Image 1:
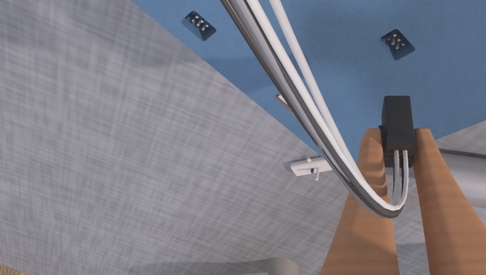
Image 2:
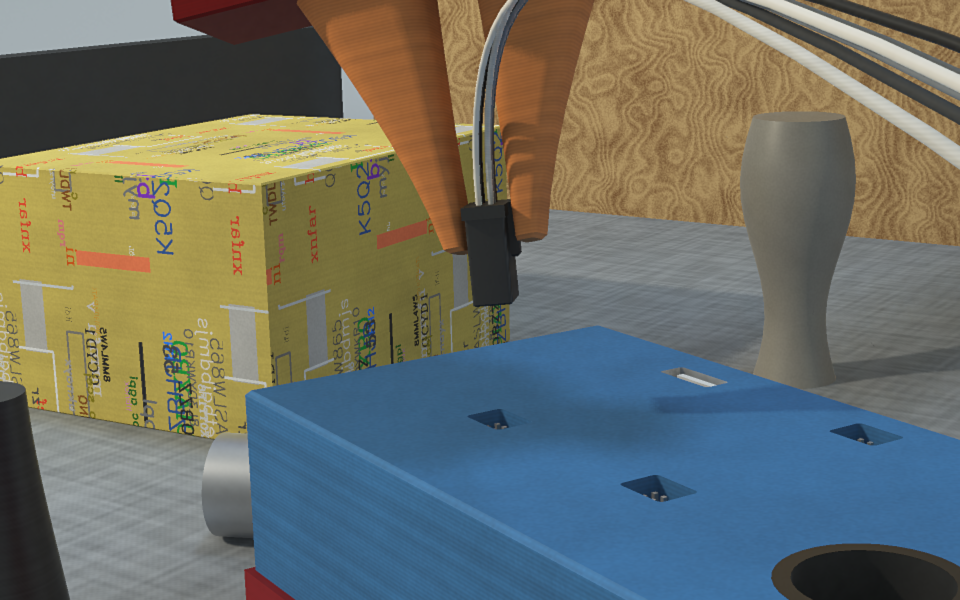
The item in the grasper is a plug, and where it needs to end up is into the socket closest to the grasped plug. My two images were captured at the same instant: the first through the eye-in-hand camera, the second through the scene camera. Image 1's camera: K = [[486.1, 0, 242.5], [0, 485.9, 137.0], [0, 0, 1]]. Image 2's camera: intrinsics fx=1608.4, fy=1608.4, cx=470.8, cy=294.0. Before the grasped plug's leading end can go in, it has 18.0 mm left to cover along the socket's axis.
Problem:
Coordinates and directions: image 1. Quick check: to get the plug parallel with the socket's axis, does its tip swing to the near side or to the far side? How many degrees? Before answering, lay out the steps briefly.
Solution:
Tip at [395, 106]
10 mm back along its center line: [397, 136]
If it were straight, that would be at [394, 134]
The difference has a component of 2.3 px to the far side
At about 2.64 px/mm, that's 2.3 / 2.64 = 0.9 mm
Its back end leans asin(0.9 / 10) = 5° that way, so its tip points to the near side
=> 5° to the far side
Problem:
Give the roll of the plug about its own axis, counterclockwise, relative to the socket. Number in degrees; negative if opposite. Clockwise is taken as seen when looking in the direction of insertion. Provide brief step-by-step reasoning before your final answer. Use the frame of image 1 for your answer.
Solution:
Across its tip, its midline runs from [382, 106] to [408, 106]
Matched to the socket, that would run from [384, 111] to [406, 101]
So it's rolled about 41° clockwise
=> -41
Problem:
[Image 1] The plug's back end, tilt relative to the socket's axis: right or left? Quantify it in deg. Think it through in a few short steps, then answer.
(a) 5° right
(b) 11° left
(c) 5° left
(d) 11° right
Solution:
Tip at [395, 106]
10 mm back along its center line: [397, 136]
If it were straight, that would be at [394, 134]
The difference has a component of 3.3 px right
At about 4.15 px/mm, that's 3.3 / 4.15 = 0.8 mm
Its back end leans asin(0.8 / 10) = 5° that way, so its tip points left
=> a
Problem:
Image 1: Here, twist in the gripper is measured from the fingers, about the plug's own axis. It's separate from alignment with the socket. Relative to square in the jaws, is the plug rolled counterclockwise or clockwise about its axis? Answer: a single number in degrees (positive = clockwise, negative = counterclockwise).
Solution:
-8
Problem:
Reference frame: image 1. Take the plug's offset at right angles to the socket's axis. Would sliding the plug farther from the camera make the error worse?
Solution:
Yes
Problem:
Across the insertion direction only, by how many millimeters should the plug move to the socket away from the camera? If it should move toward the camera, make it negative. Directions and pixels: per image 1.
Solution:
-6.1 mm
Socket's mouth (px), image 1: [395, 45]
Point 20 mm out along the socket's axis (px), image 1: [394, 94]
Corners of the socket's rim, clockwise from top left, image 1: [375, 40], [396, 27], [416, 49], [395, 61]
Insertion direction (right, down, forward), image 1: [0.21, -0.75, 0.63]
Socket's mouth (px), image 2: [499, 419]
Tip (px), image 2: [496, 301]
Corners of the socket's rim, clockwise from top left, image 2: [465, 416], [500, 408], [533, 422], [497, 430]
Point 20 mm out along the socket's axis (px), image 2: [496, 297]
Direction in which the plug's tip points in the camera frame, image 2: [0.10, 0.99, 0.13]
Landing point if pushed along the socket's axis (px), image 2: [499, 408]
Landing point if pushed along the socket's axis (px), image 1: [396, 62]
